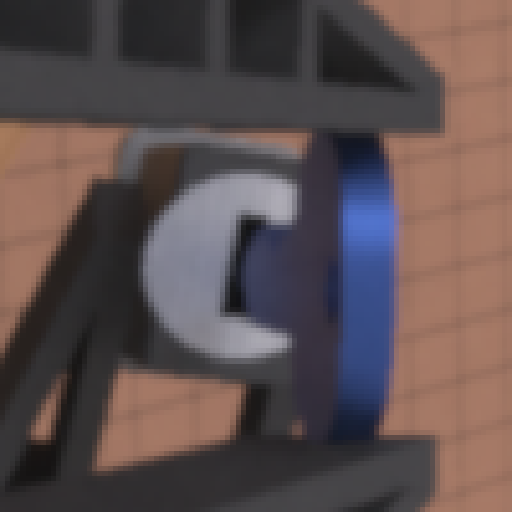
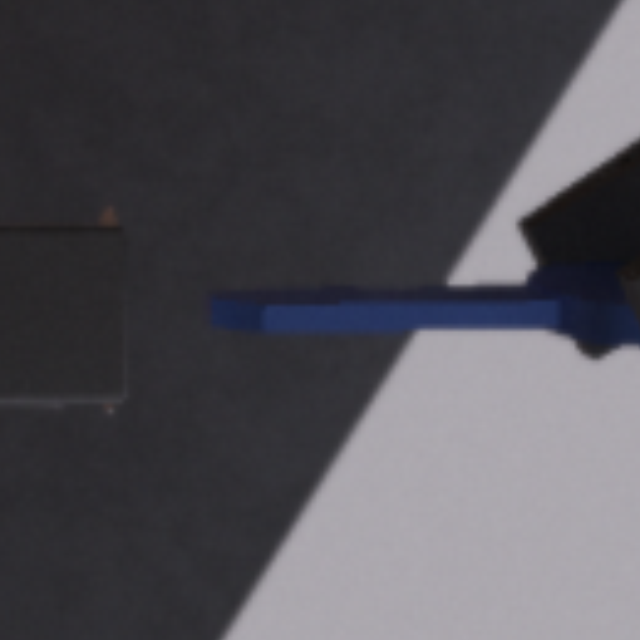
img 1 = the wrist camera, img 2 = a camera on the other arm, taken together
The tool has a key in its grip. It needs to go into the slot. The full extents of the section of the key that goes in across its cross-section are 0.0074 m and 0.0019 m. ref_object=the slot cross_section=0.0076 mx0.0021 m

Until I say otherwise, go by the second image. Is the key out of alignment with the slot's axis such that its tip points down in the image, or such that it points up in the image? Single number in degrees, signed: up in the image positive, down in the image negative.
0
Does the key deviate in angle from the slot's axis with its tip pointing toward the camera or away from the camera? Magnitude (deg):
0°
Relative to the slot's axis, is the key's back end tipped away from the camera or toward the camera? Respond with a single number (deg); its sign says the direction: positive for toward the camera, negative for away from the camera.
0
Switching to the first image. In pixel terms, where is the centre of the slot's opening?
(243, 266)
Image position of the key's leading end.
(258, 268)
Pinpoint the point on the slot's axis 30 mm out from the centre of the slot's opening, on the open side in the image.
(315, 281)
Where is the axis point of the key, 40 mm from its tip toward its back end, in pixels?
(365, 292)
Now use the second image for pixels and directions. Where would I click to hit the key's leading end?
(207, 309)
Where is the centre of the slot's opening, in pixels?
(108, 309)
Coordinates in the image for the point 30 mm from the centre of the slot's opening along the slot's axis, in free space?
(542, 304)
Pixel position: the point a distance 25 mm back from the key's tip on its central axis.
(563, 304)
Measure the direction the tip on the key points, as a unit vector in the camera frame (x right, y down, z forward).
[-0.92, 0.00, -0.39]
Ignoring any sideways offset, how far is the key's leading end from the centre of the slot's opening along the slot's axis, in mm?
7 mm
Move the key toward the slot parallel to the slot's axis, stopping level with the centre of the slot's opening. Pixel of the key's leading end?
(108, 310)
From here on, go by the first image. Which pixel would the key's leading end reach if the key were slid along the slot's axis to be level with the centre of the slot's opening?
(244, 265)
